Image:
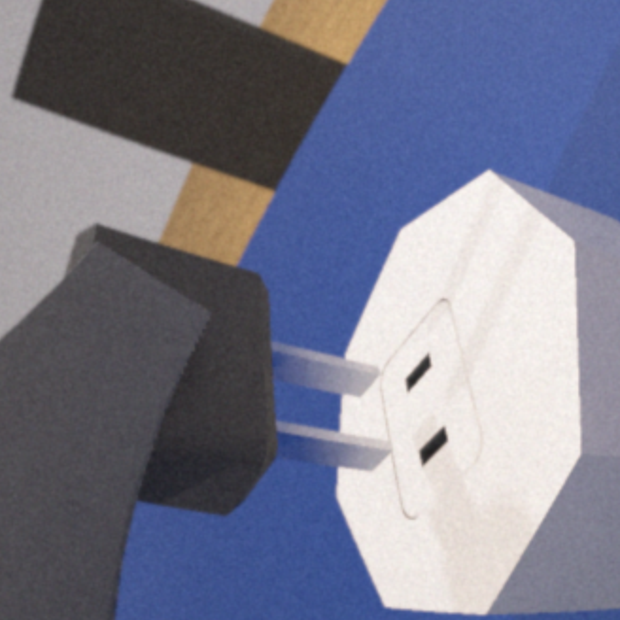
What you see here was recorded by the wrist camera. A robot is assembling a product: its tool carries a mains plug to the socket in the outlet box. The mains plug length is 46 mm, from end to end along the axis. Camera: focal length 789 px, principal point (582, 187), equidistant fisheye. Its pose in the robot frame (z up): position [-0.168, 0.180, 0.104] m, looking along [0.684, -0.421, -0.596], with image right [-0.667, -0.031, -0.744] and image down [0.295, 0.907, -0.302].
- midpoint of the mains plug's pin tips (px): (377, 418)
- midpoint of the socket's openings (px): (425, 408)
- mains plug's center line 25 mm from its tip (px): (209, 384)
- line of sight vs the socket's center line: 60°
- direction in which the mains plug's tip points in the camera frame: [0.74, 0.30, 0.60]
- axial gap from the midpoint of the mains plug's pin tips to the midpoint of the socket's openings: 6.1 mm
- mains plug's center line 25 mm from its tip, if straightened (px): (209, 384)
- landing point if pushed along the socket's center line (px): (414, 425)
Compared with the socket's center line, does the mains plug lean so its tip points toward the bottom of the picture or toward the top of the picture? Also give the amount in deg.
0°
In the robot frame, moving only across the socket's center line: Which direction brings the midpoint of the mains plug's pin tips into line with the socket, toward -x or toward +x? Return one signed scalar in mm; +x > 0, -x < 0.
-2.8
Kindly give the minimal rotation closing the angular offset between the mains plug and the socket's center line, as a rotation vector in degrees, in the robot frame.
[0, 0, 0]
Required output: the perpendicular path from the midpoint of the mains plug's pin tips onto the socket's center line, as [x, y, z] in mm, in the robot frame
[-2.8, -2.3, 0.0]
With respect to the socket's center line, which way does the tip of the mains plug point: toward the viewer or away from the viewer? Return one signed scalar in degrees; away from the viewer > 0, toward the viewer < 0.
0
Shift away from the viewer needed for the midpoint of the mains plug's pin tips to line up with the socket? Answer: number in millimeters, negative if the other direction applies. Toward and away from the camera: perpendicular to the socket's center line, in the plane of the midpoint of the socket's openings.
-2.4
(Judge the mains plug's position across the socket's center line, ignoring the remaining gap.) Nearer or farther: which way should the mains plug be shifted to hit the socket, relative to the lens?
Nearer
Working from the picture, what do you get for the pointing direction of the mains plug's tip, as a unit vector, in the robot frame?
[0.00, 0.00, -1.00]
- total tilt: 0°
